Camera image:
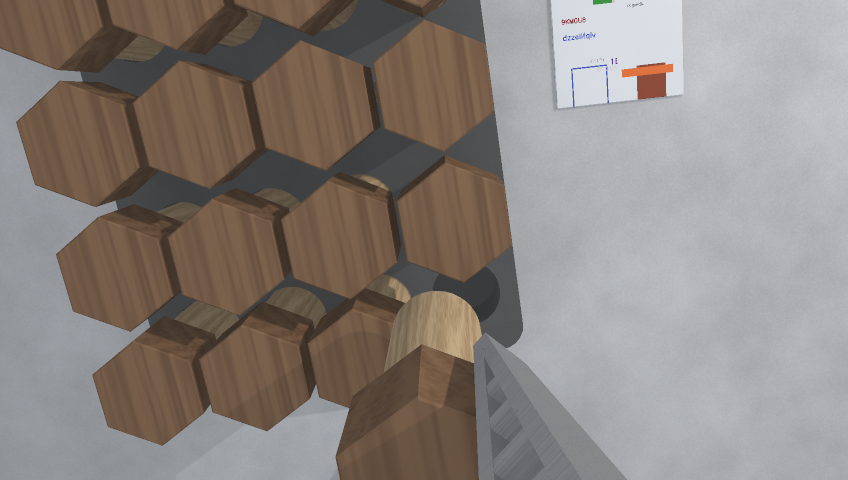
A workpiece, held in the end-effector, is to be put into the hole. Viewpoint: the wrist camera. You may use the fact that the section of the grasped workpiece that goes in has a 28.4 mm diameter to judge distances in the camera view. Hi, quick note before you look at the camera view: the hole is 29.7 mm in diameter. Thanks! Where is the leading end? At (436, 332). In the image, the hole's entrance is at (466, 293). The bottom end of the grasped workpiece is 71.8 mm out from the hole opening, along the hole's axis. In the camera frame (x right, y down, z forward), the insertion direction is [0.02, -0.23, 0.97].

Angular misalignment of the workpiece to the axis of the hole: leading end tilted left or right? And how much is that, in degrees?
0°
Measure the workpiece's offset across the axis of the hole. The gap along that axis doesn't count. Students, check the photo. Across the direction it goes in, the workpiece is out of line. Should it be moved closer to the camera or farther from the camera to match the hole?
Farther
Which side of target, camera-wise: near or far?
Near.
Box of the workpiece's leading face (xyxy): [392, 290, 480, 373]
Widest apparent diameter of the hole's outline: 68 px
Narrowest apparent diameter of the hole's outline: 64 px
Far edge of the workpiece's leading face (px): (439, 373)
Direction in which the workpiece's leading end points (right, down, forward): [0.02, -0.23, 0.97]
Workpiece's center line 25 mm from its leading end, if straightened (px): (436, 365)
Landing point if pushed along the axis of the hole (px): (437, 271)
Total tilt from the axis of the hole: 0°
